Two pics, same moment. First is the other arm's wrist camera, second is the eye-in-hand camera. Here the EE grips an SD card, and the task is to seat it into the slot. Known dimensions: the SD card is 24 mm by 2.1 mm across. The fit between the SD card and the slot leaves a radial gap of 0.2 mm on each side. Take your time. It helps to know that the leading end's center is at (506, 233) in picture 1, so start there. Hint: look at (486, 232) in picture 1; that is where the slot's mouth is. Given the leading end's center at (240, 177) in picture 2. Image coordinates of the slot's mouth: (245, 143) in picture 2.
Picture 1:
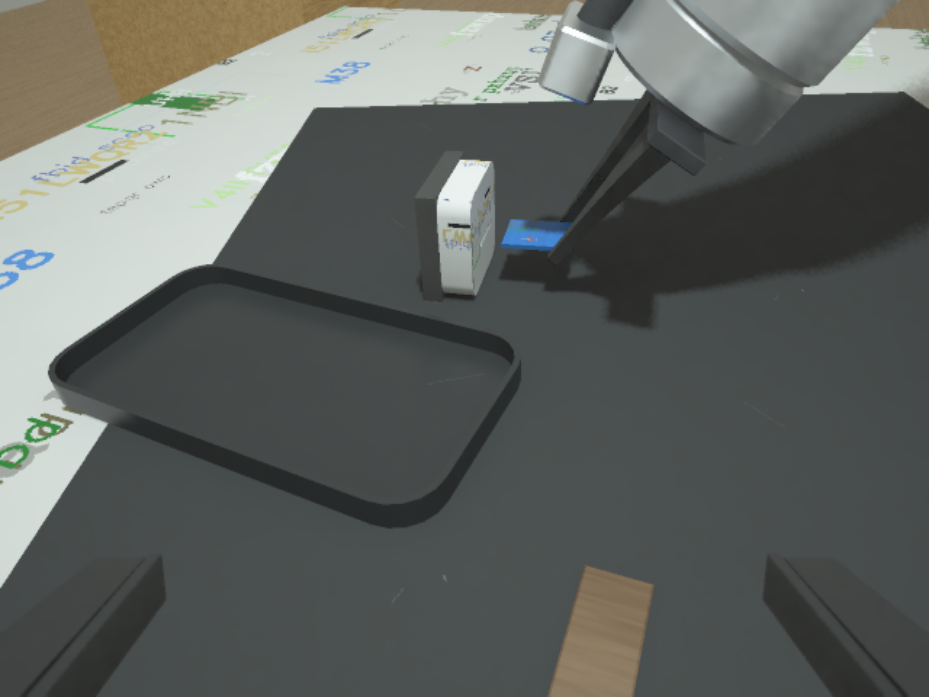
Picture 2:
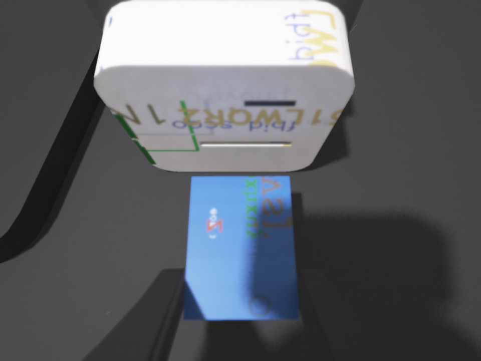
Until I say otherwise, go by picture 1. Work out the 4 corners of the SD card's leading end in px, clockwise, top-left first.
(510, 219), (510, 223), (501, 247), (501, 243)
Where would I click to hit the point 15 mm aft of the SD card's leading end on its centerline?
(538, 235)
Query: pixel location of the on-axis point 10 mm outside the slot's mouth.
(506, 234)
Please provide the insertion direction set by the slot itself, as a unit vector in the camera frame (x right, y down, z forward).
[-0.97, -0.11, 0.21]
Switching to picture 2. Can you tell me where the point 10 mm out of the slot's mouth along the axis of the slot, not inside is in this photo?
(245, 179)
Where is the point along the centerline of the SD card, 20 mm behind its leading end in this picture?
(240, 260)
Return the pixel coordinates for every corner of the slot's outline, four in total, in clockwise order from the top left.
(198, 141), (292, 141), (290, 145), (200, 145)
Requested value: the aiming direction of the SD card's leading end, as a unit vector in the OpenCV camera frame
[-0.01, -0.94, 0.35]
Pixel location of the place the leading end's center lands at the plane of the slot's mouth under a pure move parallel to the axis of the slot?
(240, 141)
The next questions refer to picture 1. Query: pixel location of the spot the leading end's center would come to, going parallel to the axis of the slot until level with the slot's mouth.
(485, 231)
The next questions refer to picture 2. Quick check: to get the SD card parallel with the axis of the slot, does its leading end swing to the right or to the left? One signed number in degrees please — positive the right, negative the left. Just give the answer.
0
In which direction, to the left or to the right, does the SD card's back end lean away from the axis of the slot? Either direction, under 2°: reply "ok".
ok
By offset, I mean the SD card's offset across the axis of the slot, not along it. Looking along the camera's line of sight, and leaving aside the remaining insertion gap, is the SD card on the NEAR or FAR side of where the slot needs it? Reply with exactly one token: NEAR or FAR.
NEAR
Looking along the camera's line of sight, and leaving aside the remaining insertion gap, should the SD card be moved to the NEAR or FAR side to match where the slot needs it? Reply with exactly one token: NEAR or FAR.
FAR
